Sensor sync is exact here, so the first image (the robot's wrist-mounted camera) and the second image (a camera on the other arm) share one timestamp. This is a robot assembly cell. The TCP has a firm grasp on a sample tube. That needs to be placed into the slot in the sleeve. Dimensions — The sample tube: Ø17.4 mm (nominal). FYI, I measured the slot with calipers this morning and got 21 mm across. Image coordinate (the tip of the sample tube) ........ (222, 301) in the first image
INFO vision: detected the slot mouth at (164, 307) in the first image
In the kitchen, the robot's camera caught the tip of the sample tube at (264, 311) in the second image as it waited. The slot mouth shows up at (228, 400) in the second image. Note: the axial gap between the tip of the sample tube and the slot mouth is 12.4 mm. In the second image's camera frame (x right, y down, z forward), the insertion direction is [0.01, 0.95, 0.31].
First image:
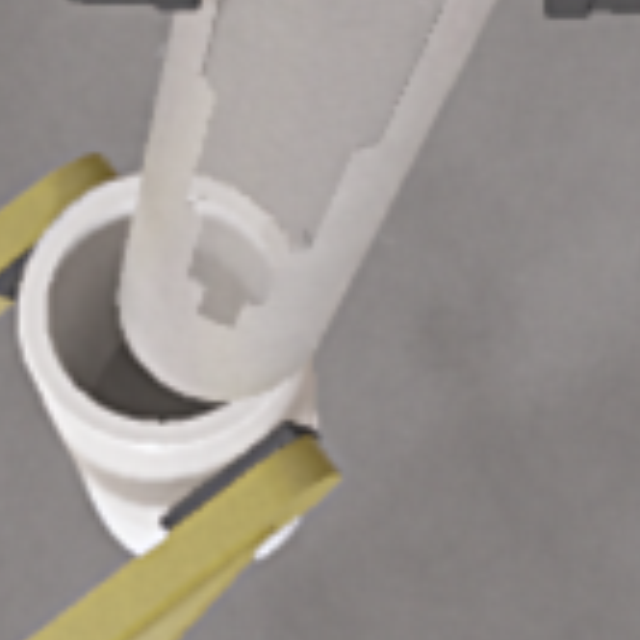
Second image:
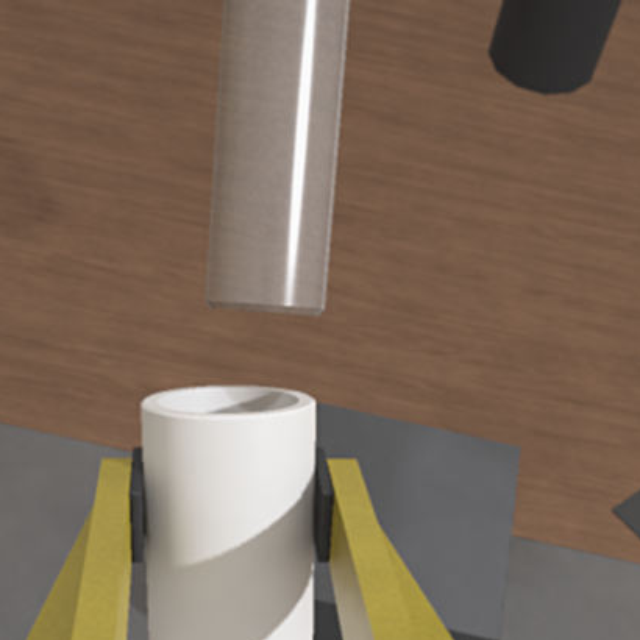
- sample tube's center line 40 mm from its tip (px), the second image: (285, 19)
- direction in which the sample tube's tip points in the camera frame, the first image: [-0.14, 0.32, 0.94]
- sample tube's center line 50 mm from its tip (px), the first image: (287, 118)
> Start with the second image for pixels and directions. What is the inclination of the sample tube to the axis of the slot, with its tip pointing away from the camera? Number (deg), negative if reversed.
-6
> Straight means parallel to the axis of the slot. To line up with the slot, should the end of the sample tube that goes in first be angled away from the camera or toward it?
away
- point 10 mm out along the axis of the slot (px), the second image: (227, 331)
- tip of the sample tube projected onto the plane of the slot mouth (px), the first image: (229, 336)
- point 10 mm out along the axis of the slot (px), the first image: (156, 278)
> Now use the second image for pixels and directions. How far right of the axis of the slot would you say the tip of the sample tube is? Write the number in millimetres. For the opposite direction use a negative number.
+5.4
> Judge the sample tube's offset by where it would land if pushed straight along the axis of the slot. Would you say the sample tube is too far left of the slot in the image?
No
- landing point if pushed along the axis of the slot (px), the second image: (264, 395)
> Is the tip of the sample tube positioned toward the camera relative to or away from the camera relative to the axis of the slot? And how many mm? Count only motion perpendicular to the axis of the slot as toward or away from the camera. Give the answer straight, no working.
away, 3.3 mm
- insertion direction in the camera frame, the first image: [-0.01, 0.33, 0.94]
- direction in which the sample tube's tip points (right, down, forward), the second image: [-0.07, 0.98, 0.21]
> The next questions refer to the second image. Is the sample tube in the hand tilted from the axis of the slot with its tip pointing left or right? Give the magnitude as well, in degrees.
left, 4°
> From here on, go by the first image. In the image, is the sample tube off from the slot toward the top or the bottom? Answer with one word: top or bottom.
bottom
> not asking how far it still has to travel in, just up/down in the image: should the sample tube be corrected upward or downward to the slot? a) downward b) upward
b
